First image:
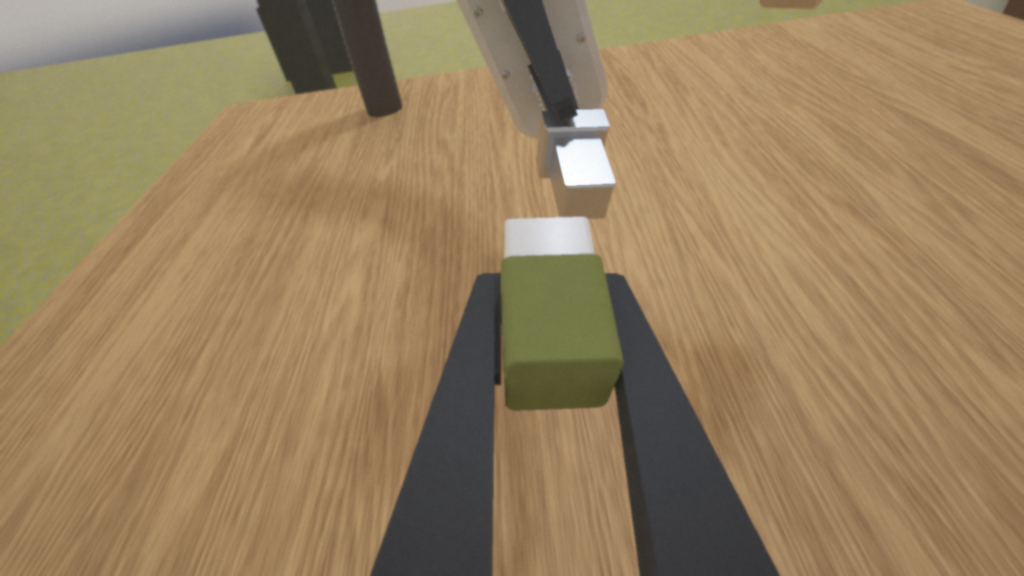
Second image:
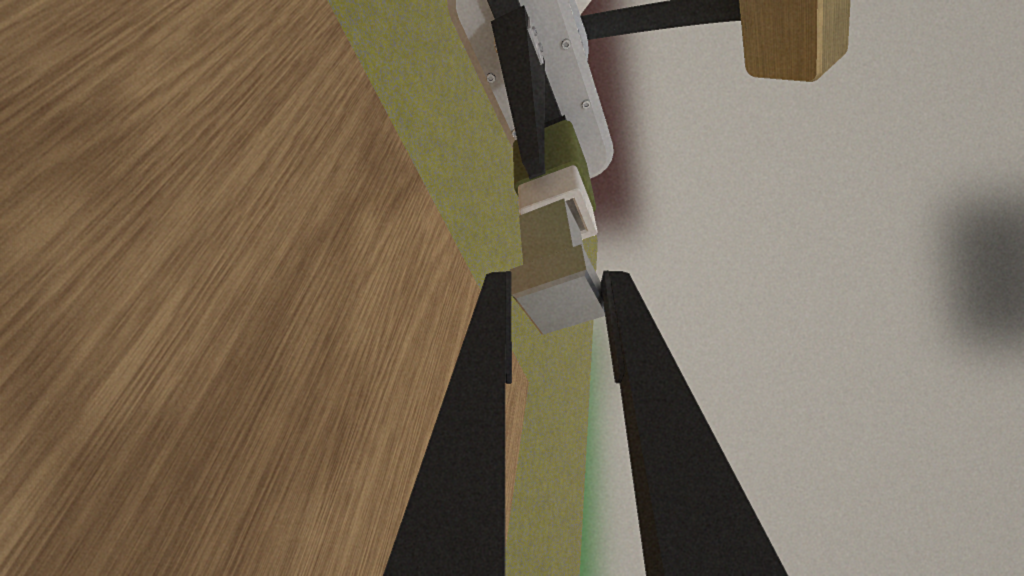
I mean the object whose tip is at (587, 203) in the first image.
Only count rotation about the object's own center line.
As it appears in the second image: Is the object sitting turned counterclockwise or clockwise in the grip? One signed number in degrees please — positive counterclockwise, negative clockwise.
+24.9
